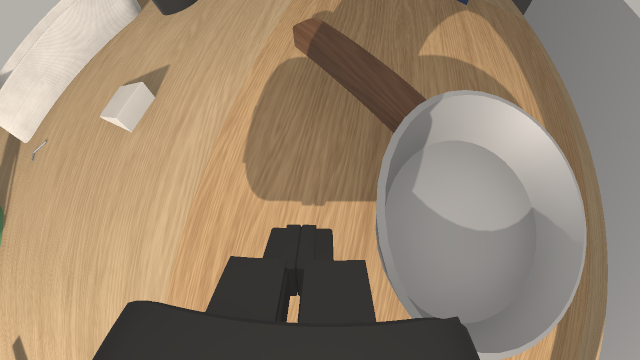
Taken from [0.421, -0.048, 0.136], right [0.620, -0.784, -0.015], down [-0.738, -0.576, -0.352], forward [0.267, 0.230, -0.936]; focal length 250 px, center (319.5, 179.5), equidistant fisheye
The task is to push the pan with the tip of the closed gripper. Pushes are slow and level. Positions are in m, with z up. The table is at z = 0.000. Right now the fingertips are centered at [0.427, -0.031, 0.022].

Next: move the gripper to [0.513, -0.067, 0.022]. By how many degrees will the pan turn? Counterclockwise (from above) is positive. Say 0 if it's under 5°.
-20

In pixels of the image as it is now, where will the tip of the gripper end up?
[450, 151]

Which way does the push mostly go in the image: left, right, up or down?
right

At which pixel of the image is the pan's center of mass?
[476, 213]

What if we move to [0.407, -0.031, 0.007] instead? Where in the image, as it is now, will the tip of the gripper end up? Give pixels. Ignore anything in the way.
[280, 271]
